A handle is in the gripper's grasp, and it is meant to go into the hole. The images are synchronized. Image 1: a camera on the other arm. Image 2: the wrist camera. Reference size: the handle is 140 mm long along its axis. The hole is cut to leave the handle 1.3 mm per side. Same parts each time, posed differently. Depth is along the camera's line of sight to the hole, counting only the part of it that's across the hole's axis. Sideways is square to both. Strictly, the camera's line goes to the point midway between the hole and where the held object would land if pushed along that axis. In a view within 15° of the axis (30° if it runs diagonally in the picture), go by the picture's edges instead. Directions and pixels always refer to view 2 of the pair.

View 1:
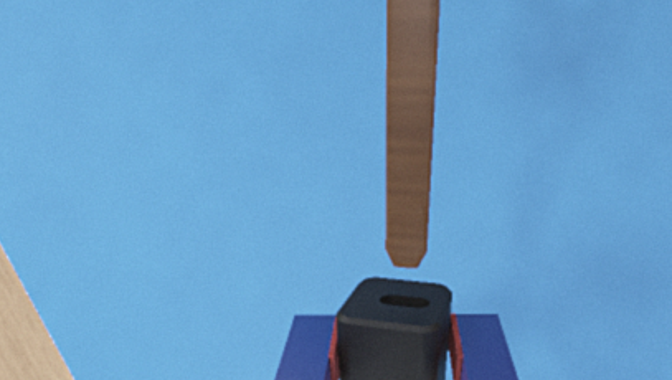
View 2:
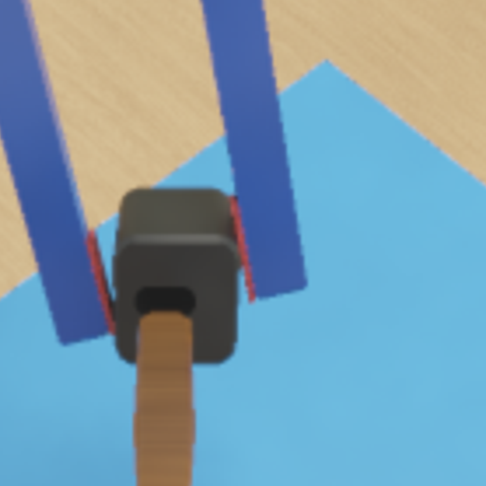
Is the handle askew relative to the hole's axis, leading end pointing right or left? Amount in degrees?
0°

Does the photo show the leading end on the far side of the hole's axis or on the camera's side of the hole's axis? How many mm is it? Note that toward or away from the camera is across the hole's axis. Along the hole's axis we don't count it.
0.0 mm

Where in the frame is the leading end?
[165, 317]

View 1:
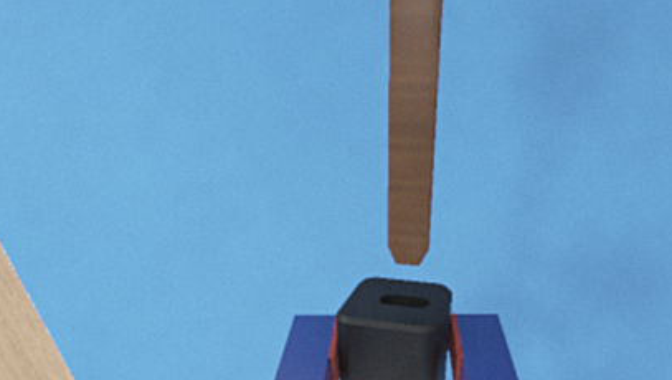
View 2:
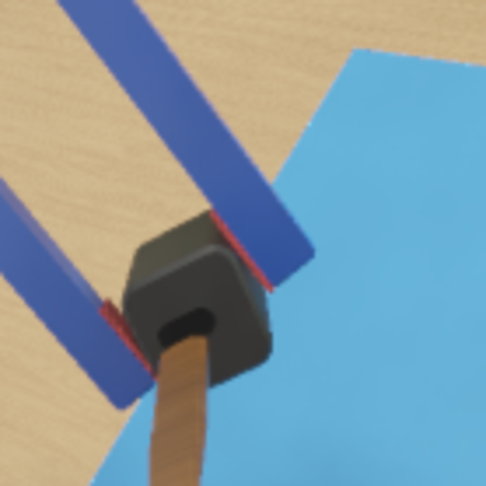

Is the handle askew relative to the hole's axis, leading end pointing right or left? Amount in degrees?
0°

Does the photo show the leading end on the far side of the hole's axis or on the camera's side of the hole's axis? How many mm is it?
0.5 mm to the far side

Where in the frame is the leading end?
[184, 346]

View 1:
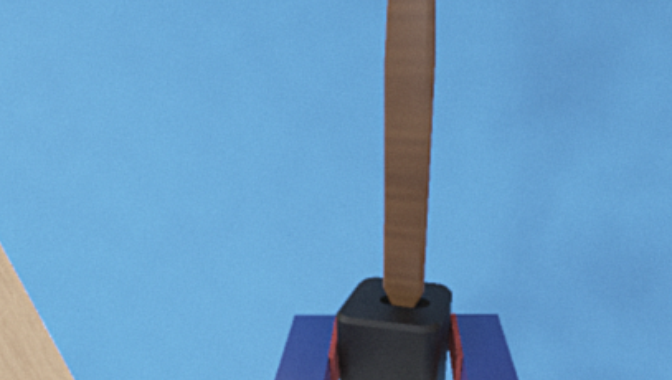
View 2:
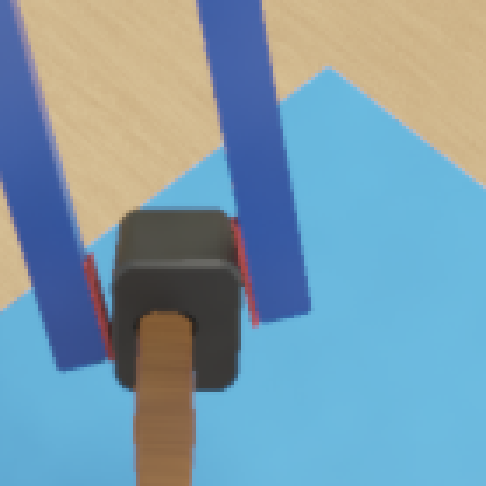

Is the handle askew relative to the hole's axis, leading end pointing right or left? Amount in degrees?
0°

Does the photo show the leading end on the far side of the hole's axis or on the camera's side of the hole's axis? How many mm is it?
2.1 mm to the camera's side

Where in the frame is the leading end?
[165, 317]

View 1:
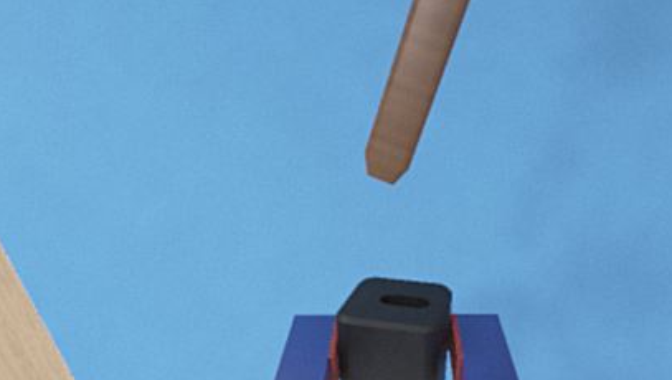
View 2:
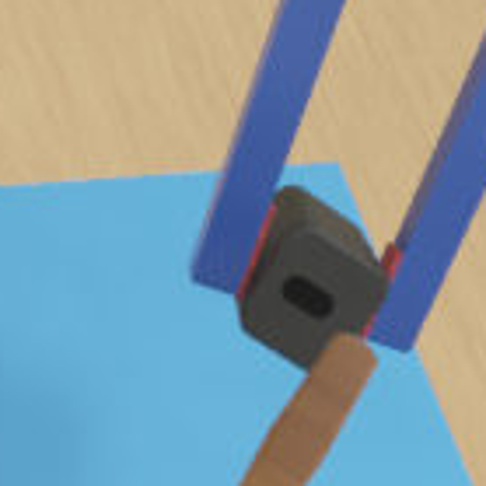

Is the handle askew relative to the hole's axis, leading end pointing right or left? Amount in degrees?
18° right

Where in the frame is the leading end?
[359, 345]

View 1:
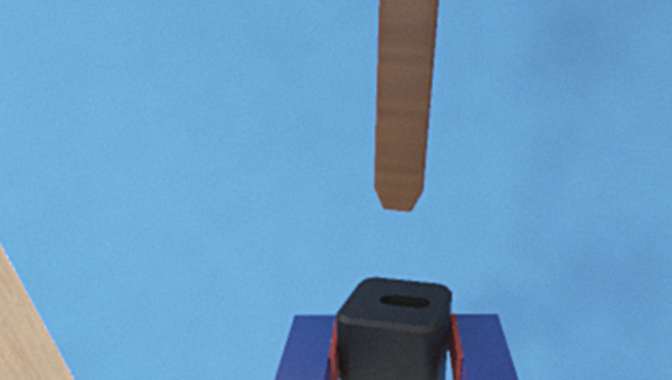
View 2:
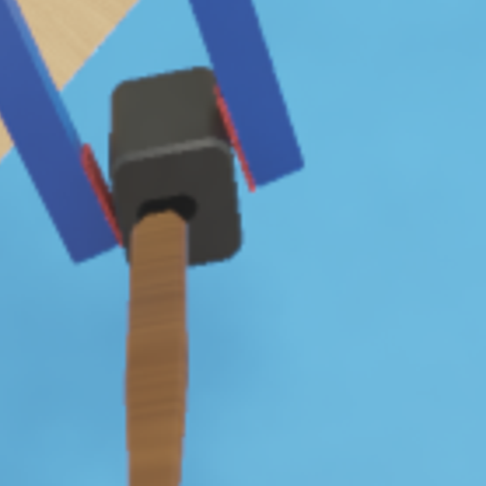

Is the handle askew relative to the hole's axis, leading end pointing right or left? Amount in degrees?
2° right

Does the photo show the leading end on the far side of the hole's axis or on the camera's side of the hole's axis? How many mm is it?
11.6 mm to the camera's side

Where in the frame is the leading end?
[159, 219]
